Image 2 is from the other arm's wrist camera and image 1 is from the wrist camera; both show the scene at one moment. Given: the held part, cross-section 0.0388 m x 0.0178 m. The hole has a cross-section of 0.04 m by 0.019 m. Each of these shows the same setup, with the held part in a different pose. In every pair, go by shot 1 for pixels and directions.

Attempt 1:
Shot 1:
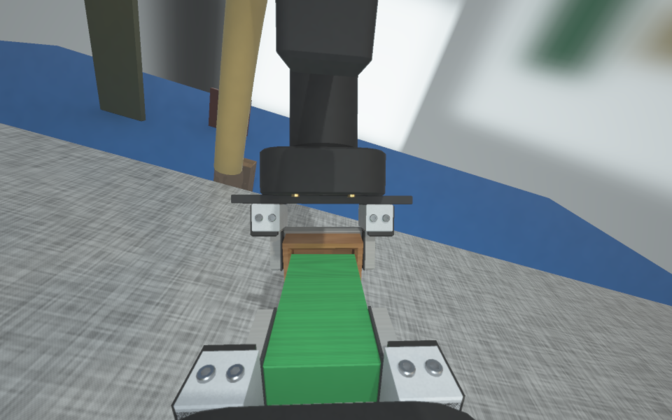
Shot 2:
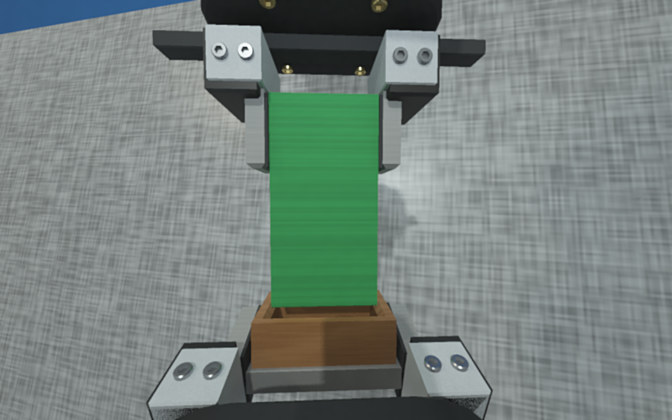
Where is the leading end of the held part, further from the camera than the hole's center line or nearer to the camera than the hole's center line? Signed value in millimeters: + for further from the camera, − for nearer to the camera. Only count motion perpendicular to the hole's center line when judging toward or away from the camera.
0

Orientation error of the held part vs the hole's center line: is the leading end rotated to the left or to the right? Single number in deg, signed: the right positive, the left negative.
0

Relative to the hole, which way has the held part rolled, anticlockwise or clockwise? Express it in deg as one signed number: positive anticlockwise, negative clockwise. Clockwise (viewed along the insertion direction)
0

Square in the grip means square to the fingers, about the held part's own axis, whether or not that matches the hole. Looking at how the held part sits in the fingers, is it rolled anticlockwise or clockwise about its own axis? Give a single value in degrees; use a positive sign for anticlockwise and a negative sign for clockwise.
0

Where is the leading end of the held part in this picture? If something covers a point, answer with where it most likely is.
(323,266)

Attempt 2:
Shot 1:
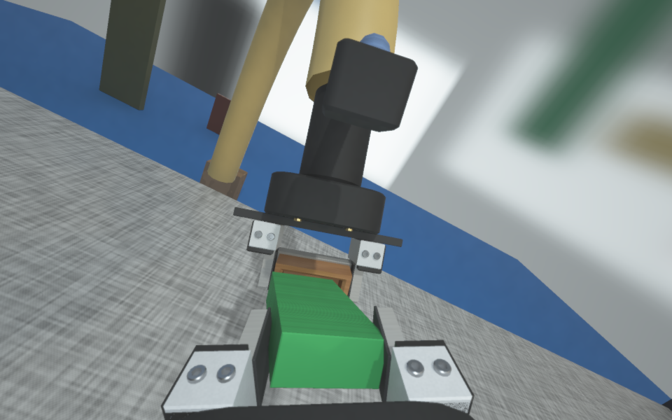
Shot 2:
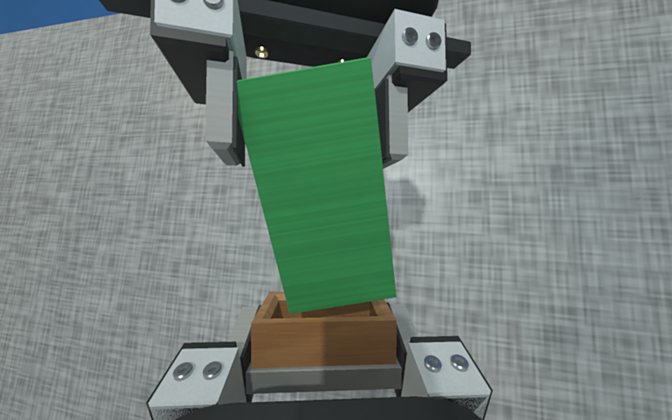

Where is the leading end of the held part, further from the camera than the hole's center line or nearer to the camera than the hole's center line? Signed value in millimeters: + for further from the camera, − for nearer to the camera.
-3

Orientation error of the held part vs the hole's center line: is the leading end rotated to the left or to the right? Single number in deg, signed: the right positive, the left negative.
-11

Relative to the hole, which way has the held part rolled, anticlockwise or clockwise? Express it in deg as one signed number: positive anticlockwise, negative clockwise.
-2

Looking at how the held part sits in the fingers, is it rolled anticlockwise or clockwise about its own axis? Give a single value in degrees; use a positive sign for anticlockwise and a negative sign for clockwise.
-12

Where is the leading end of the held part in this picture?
(300,289)

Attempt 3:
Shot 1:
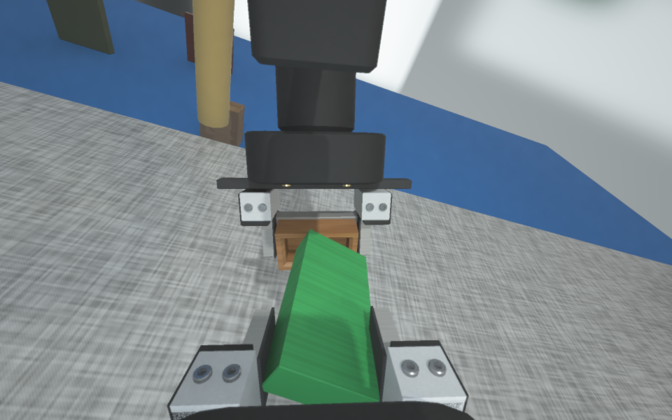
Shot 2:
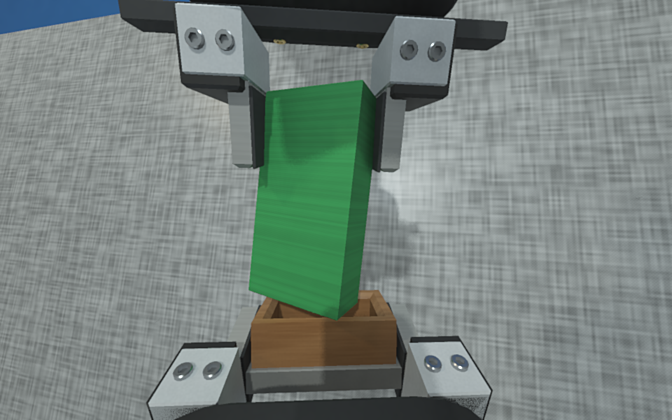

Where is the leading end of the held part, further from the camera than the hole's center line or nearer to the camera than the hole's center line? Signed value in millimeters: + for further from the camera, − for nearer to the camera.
-3

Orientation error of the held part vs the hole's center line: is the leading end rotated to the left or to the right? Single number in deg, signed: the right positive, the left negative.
6

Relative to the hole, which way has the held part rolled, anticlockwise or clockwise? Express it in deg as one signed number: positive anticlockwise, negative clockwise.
-29

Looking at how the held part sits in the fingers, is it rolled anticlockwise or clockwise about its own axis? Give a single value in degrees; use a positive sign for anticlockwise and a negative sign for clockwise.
-29

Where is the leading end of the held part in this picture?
(331,252)
